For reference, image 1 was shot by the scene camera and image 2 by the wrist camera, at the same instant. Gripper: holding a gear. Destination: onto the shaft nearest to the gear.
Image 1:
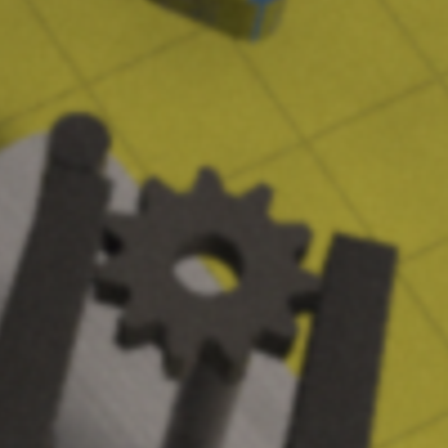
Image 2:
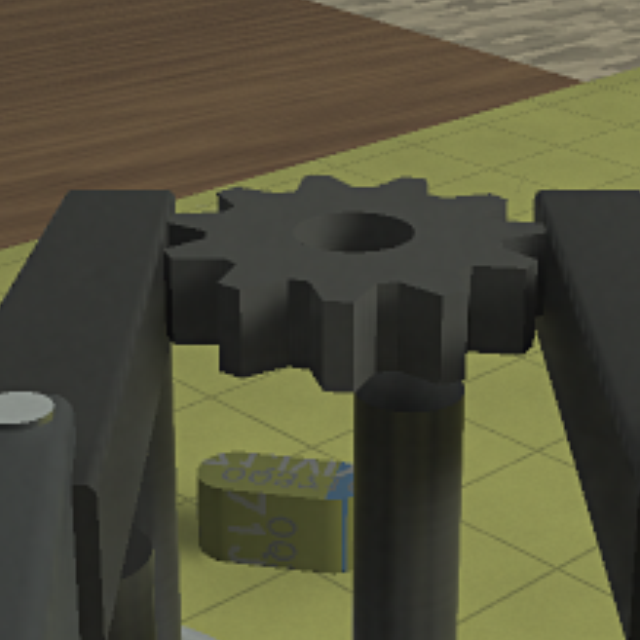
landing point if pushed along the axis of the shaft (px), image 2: x=352, y=385
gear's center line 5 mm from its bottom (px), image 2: x=353, y=258
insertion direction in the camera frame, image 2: [0.00, 0.93, 0.37]

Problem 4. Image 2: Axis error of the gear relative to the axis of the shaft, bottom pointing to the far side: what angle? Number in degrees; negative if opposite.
-1
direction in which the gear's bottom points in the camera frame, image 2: [0.00, 0.94, 0.35]
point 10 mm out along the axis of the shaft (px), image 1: x=237, y=287

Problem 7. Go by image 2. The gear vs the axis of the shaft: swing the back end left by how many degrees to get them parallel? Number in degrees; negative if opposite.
0
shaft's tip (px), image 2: x=409, y=388
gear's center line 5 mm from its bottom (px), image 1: x=206, y=271
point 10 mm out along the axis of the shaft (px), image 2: x=411, y=278
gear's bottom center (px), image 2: x=353, y=314
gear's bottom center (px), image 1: x=202, y=288

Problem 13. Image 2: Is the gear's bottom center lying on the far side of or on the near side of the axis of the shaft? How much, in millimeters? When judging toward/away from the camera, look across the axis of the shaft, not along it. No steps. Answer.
far side, 0.3 mm
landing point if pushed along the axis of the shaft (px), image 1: x=196, y=310
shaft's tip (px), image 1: x=228, y=320

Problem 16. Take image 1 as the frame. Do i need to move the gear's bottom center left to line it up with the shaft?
no

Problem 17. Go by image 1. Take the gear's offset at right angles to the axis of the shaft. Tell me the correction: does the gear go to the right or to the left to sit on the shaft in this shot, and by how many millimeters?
To the right, 4.8 millimeters
